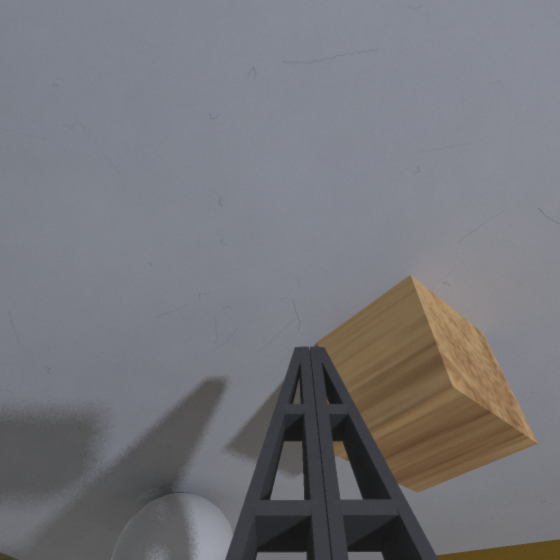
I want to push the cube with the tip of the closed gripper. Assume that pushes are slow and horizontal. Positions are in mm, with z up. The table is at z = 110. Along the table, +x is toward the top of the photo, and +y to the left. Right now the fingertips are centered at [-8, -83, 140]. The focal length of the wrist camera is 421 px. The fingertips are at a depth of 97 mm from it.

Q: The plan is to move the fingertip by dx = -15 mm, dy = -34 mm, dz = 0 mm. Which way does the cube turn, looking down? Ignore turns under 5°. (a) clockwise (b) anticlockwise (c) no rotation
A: a

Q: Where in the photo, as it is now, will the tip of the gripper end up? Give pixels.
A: [439, 390]

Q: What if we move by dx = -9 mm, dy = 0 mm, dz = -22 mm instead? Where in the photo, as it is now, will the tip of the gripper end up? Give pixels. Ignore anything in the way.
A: [303, 312]

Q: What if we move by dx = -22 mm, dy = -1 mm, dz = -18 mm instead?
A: [305, 352]

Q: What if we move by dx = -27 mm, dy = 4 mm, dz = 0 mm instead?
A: [290, 417]

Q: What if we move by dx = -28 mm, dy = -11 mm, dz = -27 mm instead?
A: [334, 343]
